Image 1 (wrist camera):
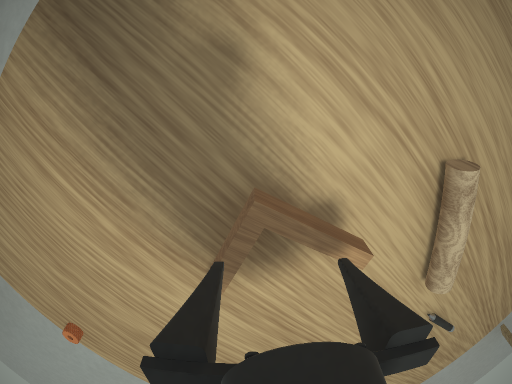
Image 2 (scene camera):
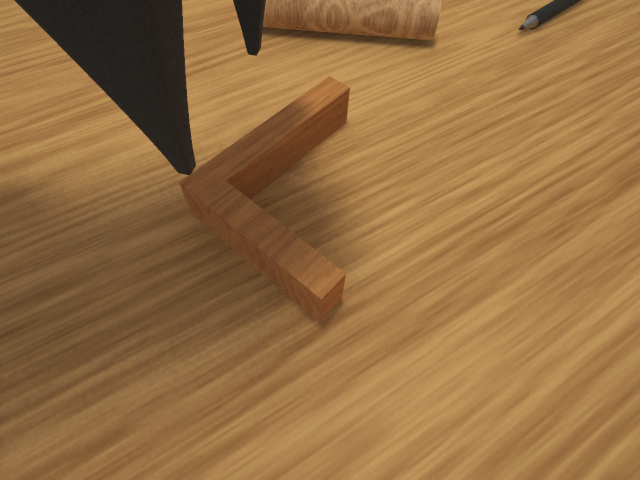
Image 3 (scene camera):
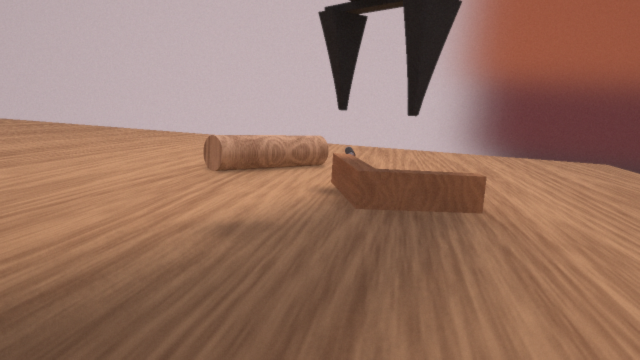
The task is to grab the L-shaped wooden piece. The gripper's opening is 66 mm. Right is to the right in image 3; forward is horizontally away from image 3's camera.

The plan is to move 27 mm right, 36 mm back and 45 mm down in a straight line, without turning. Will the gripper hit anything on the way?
Yes.
